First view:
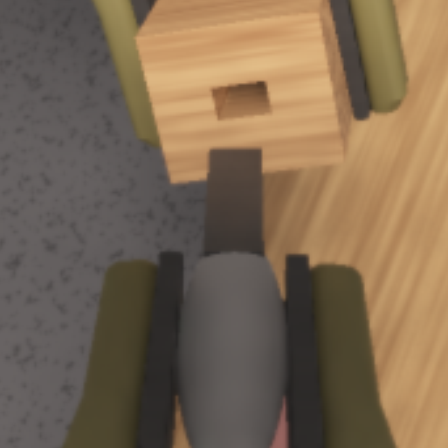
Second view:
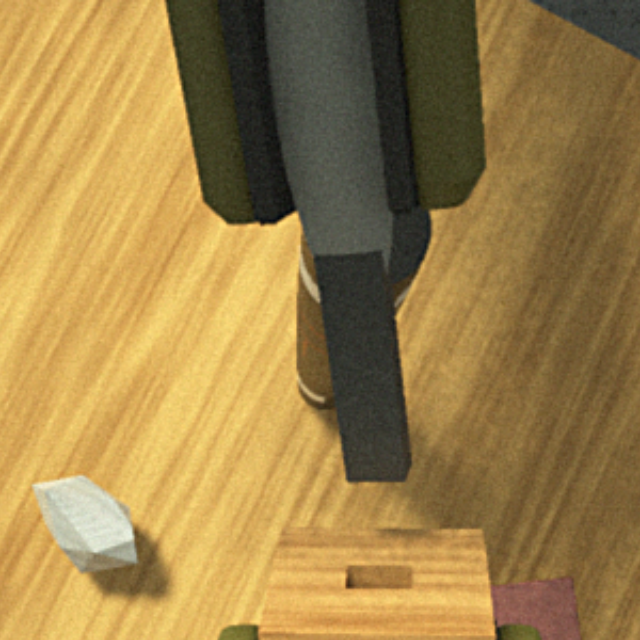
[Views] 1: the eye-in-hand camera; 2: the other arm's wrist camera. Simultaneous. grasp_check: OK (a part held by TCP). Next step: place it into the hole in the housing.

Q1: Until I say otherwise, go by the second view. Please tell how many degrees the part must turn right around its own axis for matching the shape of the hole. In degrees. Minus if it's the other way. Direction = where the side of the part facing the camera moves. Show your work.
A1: Across its tip, its midline runs from (350, 475) to (409, 474)
Matched to the hole, that would run from (349, 477) to (410, 472)
So it's rolled about 10° left
Answer: +10
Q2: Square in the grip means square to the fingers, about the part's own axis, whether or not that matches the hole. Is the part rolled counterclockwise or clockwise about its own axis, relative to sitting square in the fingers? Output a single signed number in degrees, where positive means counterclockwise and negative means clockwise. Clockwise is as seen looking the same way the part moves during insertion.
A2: +3
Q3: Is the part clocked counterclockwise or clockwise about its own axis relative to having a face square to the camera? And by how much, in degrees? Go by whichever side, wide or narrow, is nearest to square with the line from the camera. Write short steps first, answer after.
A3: Across its tip, its midline runs from (350, 475) to (409, 474)
Square to the camera, that would run from (349, 478) to (410, 471)
So it's rolled about 15° clockwise
Answer: 15° clockwise
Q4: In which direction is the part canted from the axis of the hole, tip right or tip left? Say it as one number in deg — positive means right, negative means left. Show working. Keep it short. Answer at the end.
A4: Tip at (379, 475)
30 mm back along its center line: (332, 107)
If it were straight, that would be at (379, 106)
The difference has a component of 47.6 px left
At about 13.61 px/mm, that's 47.6 / 13.61 = 3.5 mm
Its back end leans asin(3.5 / 30) = 7° that way, so its tip points right
Answer: +7
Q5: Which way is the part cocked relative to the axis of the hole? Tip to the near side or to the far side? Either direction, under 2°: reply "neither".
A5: near side
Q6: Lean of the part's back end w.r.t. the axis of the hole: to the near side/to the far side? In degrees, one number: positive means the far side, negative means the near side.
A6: +3
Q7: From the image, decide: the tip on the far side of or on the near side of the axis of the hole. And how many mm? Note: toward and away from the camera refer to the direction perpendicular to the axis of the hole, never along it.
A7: 2.9 mm to the far side
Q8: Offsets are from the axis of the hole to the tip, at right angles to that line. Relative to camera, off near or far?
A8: Far
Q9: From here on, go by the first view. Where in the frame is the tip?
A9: (236, 161)
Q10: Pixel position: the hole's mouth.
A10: (241, 100)
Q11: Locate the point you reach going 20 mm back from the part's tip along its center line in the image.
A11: (233, 269)
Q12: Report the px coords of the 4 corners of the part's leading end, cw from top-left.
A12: (209, 147), (262, 146), (262, 174), (210, 175)
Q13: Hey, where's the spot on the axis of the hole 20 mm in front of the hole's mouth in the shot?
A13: (212, 186)
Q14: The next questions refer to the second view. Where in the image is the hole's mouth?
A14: (379, 576)
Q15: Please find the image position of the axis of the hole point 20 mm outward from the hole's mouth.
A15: (379, 366)
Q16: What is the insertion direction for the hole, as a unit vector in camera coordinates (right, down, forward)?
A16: [0.00, 0.86, 0.51]
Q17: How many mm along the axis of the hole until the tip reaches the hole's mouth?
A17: 8.8 mm
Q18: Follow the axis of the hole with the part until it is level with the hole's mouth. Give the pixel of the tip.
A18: (380, 559)
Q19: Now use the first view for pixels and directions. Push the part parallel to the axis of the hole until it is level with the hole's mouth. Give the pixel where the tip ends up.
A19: (247, 125)
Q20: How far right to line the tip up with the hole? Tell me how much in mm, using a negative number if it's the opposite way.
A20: -1.4
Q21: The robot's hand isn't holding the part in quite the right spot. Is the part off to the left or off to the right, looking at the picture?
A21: It's off to the right.
